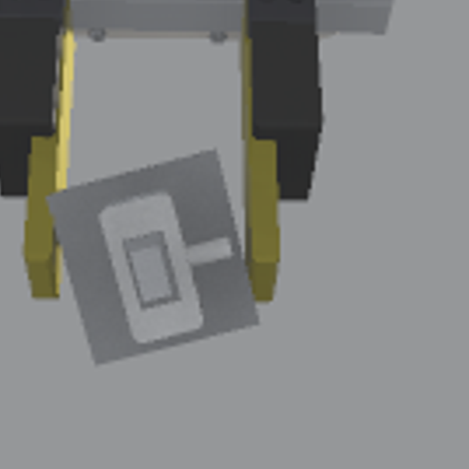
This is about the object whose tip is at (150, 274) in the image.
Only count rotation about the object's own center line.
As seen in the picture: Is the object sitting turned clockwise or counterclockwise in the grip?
counterclockwise

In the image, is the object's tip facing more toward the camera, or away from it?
toward

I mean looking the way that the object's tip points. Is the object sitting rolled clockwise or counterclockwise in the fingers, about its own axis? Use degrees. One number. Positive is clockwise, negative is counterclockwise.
+15

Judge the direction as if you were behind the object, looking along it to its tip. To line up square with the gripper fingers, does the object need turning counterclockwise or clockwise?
counterclockwise
